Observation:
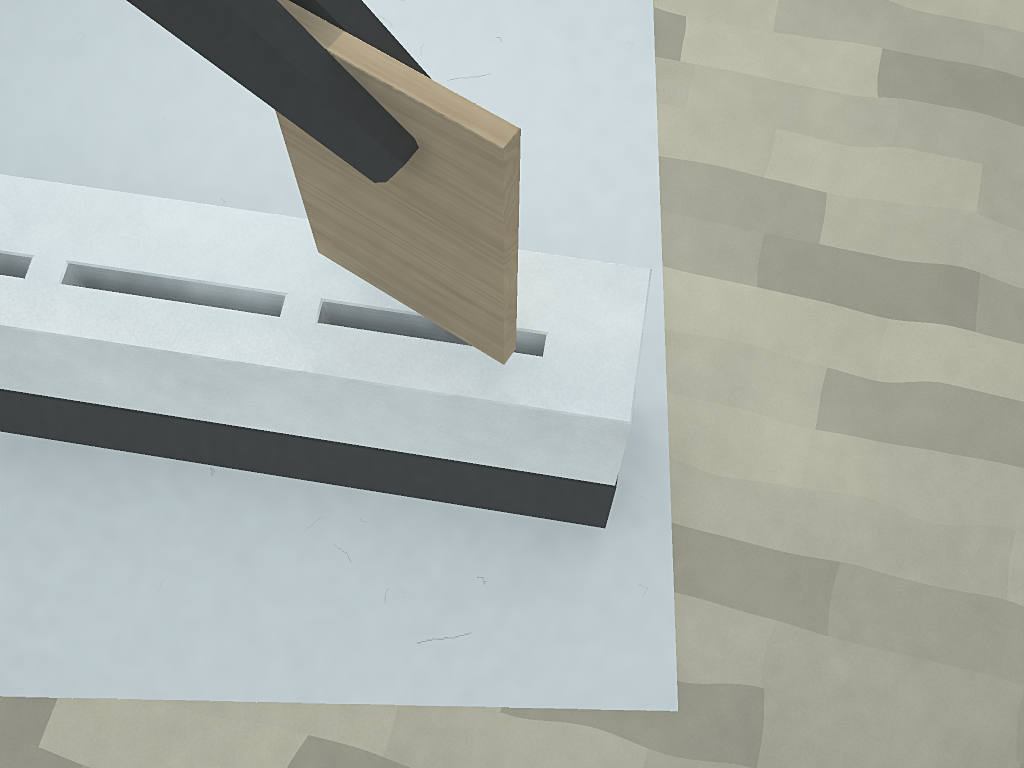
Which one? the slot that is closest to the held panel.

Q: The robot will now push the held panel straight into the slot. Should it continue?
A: Not yet. Roll the held panel 24 deg counterclockwise, as seen from its rear end. Shift the held panel 3.0 mm right and 6.3 mm closer to the camera. Then guide it straight in.
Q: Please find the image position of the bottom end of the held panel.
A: (415, 299)
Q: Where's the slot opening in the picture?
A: (431, 327)
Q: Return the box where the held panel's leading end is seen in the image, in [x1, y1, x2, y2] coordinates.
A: [318, 237, 516, 365]
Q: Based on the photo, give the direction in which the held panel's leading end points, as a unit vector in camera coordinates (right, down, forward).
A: [-0.01, 0.39, 0.92]
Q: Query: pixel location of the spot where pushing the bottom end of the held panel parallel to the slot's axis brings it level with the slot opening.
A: (416, 307)
